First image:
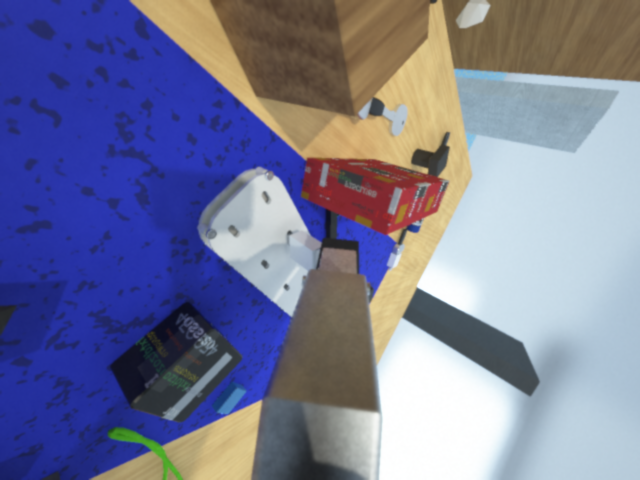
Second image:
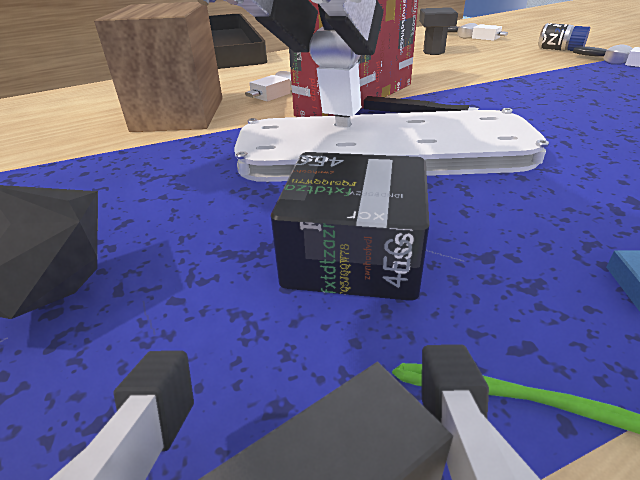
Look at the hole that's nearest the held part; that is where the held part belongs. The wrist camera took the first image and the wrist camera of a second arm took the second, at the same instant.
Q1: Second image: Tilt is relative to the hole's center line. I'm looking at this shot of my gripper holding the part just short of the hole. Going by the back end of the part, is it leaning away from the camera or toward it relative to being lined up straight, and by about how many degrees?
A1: Toward the camera, 5°
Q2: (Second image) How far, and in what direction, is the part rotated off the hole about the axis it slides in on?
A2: 30 degrees clockwise
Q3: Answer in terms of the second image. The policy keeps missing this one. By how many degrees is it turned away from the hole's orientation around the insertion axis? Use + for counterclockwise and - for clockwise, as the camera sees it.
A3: -30°
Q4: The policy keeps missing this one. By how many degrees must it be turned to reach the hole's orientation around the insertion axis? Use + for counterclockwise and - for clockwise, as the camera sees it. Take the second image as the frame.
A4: 30°
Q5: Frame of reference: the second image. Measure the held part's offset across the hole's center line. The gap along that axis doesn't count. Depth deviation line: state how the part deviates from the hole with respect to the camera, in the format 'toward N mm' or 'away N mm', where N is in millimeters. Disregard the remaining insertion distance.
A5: toward 3 mm
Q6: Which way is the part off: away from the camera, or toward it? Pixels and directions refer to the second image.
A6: toward
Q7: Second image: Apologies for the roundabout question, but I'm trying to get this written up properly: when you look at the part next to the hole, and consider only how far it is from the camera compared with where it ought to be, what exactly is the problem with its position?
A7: It's too close to the camera
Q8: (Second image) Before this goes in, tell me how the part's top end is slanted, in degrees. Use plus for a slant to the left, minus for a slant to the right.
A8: +5°
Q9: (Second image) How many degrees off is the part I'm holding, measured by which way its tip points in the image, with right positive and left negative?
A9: 5°
